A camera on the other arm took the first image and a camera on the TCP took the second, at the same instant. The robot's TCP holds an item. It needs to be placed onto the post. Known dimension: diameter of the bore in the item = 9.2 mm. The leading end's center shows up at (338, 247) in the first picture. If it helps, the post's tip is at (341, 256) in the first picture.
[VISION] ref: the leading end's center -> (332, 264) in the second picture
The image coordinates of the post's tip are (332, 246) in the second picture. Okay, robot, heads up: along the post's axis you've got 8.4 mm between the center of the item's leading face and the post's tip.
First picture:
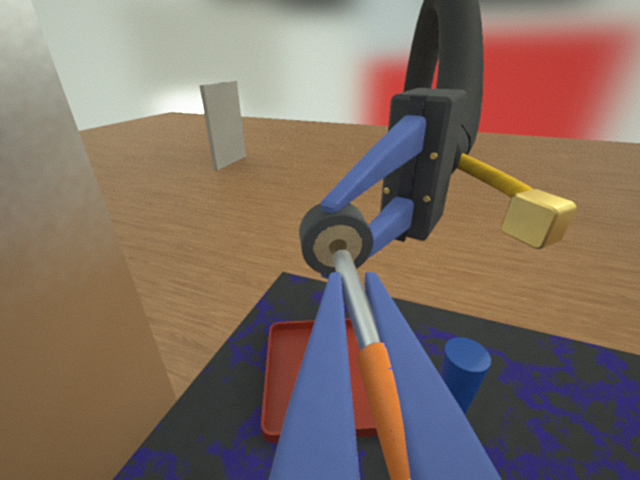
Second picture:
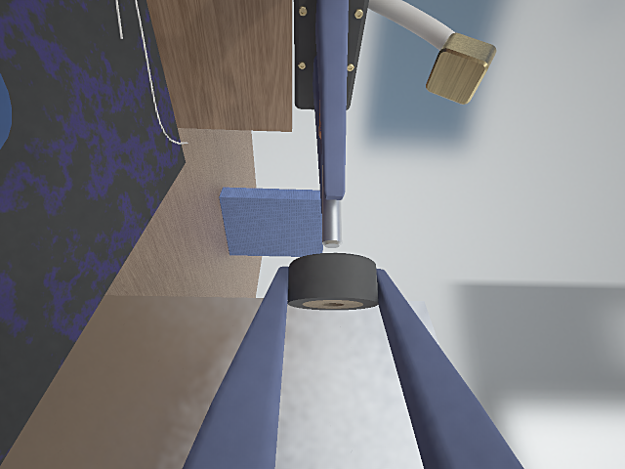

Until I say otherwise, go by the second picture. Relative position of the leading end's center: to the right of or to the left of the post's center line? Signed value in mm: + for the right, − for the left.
0.0
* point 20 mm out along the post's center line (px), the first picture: (333, 235)
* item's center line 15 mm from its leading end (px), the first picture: (333, 232)
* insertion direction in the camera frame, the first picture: [0.13, 0.49, -0.86]
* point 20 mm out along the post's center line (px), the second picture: (332, 292)
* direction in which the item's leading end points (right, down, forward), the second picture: [0.01, -0.93, 0.36]
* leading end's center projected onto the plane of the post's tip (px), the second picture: (332, 246)
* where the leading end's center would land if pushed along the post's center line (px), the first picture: (341, 256)
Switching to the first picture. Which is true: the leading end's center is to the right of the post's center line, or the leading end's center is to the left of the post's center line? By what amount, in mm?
right, 0.1 mm
